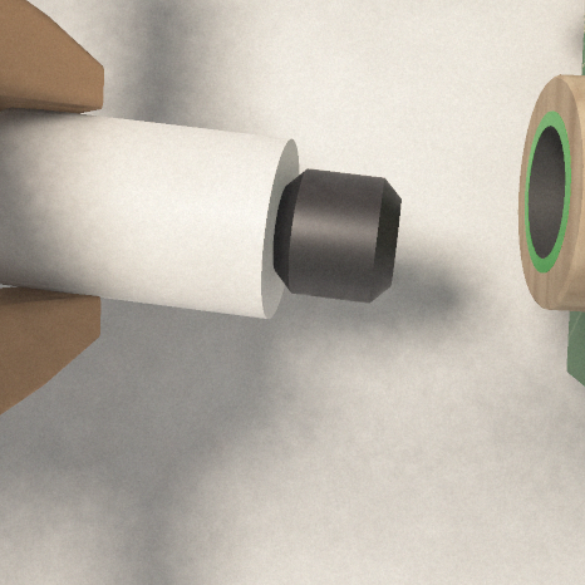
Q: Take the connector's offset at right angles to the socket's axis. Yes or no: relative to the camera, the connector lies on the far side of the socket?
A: Yes

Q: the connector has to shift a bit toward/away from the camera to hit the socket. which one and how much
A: toward, 1.0 mm

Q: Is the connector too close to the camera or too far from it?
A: Too far

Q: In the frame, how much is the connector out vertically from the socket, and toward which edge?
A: 7.0 mm, toward the bottom edge

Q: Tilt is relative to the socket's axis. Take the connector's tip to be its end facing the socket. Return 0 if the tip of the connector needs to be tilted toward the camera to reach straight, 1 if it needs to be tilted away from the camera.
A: 1

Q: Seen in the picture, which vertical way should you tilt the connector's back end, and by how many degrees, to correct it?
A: Down, 4°
